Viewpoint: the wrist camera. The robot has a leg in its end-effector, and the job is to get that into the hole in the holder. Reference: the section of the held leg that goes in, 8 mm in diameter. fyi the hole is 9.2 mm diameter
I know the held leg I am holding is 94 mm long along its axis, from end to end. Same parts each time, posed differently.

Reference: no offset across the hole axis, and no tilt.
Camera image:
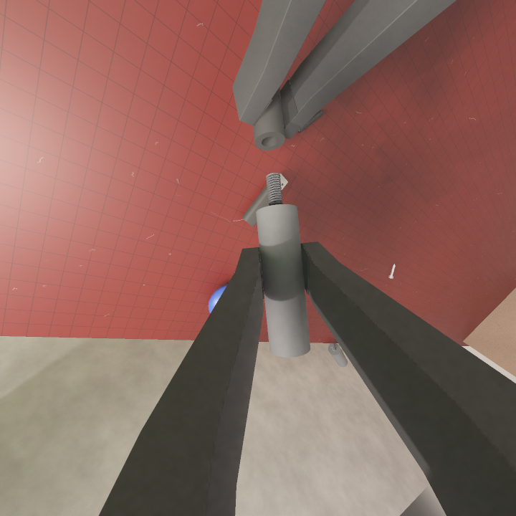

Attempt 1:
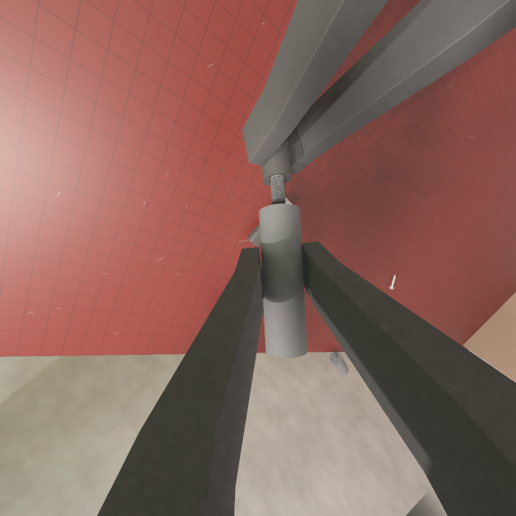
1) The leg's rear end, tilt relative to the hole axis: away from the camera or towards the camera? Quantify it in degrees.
4 degrees towards

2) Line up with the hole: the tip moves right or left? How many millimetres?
0 mm
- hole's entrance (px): x=277, y=180
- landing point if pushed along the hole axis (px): x=277, y=176
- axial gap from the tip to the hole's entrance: 0 mm

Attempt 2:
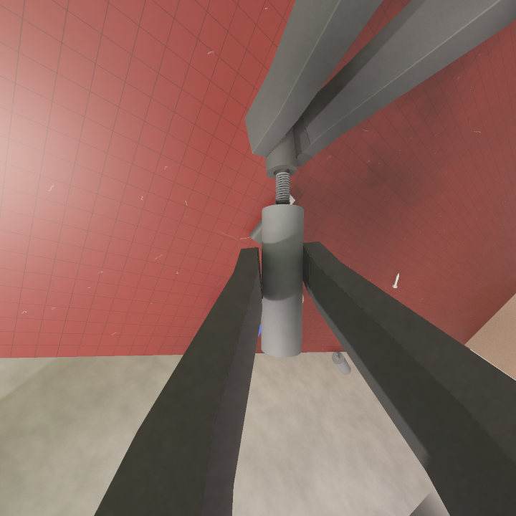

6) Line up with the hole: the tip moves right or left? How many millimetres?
1 mm left
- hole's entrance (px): x=281, y=172
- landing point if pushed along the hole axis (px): x=282, y=171
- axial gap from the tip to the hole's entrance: 2 mm

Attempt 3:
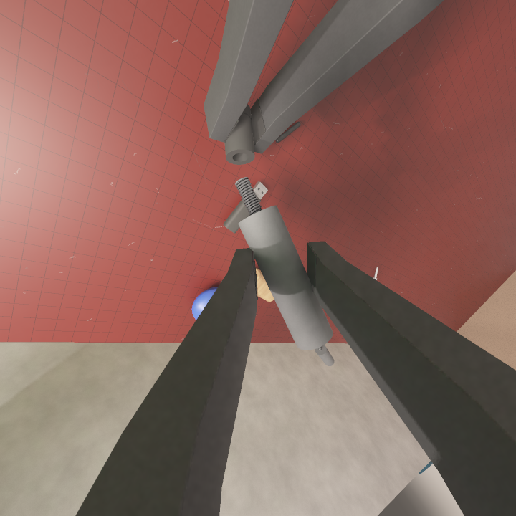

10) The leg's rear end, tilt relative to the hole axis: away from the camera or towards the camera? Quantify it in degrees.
6 degrees away

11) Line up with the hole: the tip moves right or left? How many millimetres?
1 mm right
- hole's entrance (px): x=240, y=157
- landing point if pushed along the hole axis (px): x=238, y=145
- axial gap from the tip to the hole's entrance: 19 mm
